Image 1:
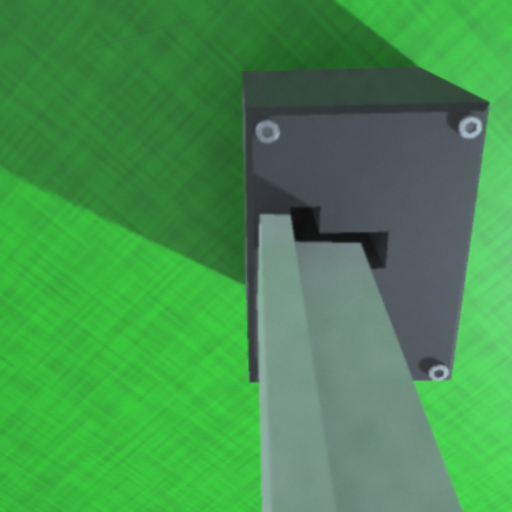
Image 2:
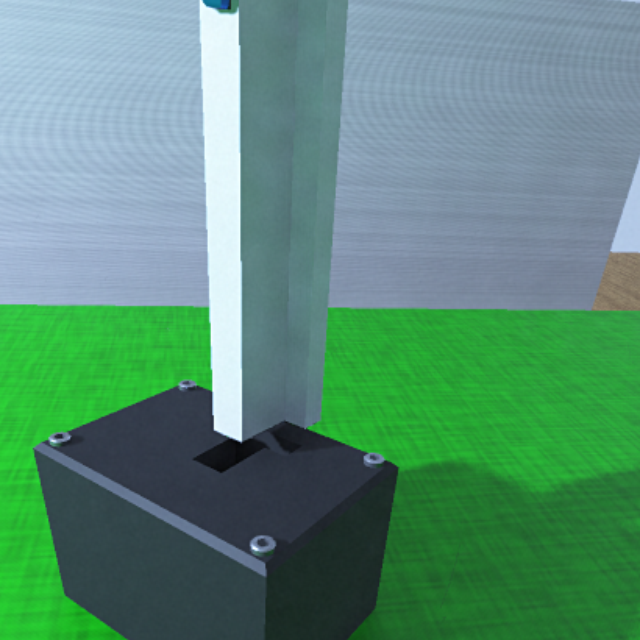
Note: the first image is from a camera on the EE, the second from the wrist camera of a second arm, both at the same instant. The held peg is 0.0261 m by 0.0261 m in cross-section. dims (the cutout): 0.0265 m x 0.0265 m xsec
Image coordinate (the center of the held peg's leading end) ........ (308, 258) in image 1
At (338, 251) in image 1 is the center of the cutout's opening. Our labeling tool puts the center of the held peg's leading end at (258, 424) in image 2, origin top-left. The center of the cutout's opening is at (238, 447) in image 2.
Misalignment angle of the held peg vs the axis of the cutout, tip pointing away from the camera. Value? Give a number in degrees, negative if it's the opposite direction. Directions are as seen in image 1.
-1

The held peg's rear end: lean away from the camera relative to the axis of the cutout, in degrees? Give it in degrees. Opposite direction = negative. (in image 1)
1

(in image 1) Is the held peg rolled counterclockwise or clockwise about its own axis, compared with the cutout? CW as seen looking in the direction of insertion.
clockwise

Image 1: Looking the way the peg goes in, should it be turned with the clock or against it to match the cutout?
Against it

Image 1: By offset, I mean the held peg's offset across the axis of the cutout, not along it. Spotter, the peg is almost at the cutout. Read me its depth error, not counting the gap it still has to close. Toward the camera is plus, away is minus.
+2.9 mm

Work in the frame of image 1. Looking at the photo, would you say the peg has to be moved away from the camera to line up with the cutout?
Yes

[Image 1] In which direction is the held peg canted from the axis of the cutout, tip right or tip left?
right
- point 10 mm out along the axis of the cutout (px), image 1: (345, 269)
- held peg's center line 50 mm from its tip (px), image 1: (334, 395)
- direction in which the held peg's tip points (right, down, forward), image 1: [0.04, -0.38, 0.92]
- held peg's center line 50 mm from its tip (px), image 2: (260, 245)
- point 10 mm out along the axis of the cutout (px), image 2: (238, 417)
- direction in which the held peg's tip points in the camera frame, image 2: [-0.05, 0.86, 0.52]
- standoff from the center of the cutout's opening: 4.3 mm
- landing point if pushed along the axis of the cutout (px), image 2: (258, 437)
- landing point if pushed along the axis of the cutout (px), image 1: (306, 250)
